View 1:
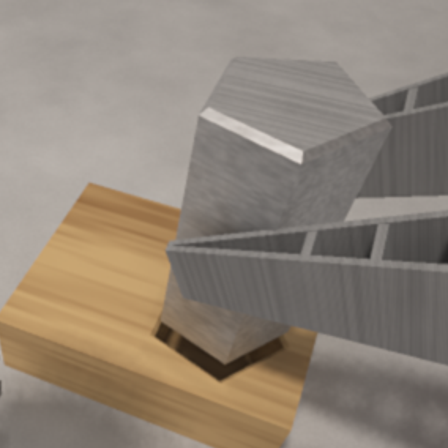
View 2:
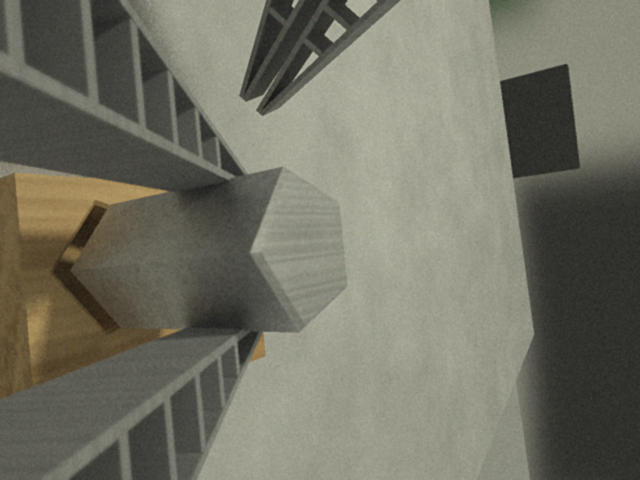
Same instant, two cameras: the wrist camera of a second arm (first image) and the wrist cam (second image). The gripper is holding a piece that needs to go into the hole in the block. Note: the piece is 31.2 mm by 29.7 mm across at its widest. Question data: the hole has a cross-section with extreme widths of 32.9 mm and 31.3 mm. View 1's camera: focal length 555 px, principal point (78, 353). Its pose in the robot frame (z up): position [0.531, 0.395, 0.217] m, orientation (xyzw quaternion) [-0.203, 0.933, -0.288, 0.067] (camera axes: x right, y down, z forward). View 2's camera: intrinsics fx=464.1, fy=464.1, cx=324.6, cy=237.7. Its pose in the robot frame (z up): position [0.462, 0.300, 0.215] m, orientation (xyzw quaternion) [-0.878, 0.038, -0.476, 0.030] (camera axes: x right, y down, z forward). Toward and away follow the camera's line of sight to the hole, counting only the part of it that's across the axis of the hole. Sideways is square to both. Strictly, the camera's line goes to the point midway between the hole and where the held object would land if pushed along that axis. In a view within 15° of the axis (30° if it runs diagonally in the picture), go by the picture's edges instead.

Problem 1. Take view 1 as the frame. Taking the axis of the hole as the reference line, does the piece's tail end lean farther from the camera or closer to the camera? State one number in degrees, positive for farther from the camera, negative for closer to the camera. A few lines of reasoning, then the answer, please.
If it were straight, the piece would be seen about 41° from end-on
It's seen about 41° from end-on
Its tail end leans 41 - 41 = 0°
=> 0
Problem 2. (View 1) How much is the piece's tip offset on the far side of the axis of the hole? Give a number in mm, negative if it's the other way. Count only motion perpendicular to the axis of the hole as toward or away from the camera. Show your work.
View 1: tip at (222, 313), hole at (218, 323)
View 2: tip at (130, 264), hole at (121, 265)
Let g be the gap along the axis, d the offset away from view 1's camera, and s the offset to the right in view 1
s ≈ 0.0 mm
In view 1 it looks 2.7 mm out along the axis: 0.64 g + 0.77 d = 2.7
In view 2 it looks 0.0 mm across the axis (down is positive): 1.0 d + 0.05 s = 0.0
Solving: g = 4.2 mm, d = 0.0 mm
=> 0.0
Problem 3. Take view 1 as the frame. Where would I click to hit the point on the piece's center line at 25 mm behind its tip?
(245, 241)
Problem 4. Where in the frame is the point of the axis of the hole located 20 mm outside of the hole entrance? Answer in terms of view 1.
(236, 270)
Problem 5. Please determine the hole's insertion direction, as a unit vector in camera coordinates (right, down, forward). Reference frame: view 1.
[0.01, 0.57, 0.82]
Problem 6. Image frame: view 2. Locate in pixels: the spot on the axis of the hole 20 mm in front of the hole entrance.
(169, 260)
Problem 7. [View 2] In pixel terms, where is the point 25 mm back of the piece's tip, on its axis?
(195, 258)
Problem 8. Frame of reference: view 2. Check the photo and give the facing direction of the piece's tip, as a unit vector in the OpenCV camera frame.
[-0.83, 0.09, 0.55]
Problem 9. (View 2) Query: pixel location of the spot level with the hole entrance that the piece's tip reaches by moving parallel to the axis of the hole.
(121, 265)
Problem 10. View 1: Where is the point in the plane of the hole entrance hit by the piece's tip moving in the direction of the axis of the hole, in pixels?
(218, 323)
